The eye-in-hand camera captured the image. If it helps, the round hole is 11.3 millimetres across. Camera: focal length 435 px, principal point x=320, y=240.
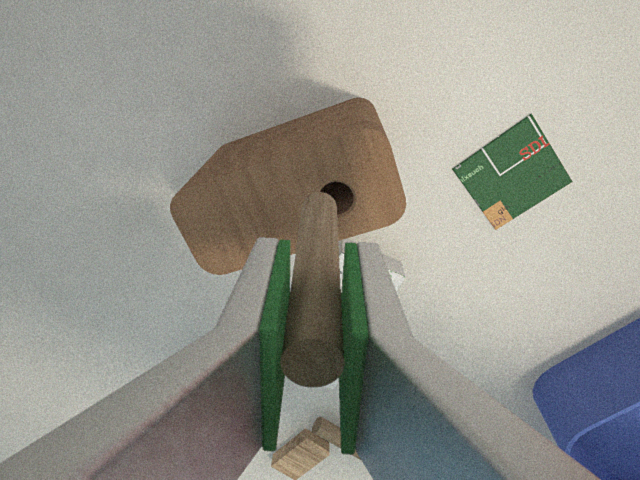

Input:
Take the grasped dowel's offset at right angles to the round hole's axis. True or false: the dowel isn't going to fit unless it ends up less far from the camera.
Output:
False

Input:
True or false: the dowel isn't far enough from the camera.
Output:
True

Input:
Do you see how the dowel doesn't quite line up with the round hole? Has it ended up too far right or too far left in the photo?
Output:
It's ended up too far left.
